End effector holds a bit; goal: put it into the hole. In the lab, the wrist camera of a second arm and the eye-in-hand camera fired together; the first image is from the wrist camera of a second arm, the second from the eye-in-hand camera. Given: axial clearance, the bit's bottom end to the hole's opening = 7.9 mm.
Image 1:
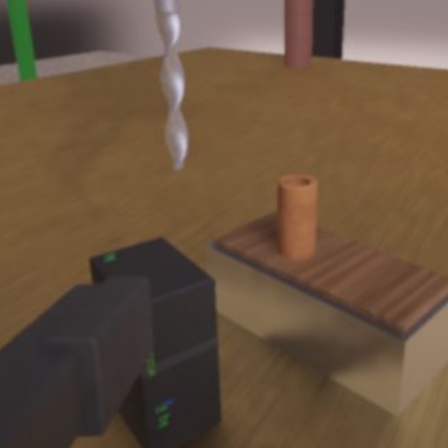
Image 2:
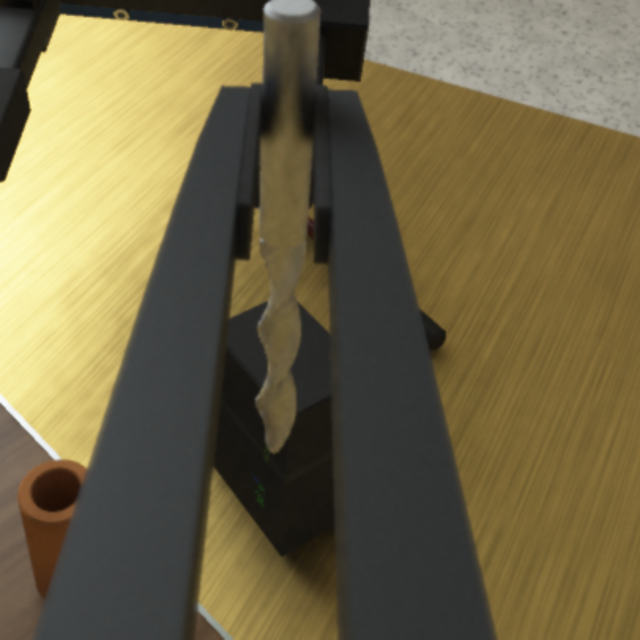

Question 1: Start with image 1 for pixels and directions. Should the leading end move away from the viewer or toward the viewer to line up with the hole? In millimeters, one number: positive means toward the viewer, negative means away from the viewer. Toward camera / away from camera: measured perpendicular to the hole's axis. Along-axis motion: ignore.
-5
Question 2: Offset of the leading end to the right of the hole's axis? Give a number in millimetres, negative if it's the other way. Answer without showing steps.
-39
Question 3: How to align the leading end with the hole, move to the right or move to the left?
Right
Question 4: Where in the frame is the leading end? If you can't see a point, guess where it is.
(178, 166)
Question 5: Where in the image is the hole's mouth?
(297, 180)
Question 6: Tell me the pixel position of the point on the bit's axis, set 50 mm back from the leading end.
(167, 3)
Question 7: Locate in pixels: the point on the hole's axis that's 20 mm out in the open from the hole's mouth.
(298, 124)
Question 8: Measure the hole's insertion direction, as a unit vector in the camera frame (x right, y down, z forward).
[-0.03, 0.93, 0.36]
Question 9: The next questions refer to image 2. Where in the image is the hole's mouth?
(56, 489)
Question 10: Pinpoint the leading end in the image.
(274, 436)
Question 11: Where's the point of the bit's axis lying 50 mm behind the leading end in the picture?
(283, 221)
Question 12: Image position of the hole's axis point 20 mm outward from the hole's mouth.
(43, 416)
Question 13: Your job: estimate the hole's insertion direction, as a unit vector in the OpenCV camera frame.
[0.00, 0.80, 0.59]
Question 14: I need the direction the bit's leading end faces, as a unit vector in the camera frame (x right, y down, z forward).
[0.00, 0.80, 0.59]
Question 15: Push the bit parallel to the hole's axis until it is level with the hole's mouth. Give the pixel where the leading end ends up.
(273, 464)
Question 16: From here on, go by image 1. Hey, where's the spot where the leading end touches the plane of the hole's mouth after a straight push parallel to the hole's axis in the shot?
(179, 189)
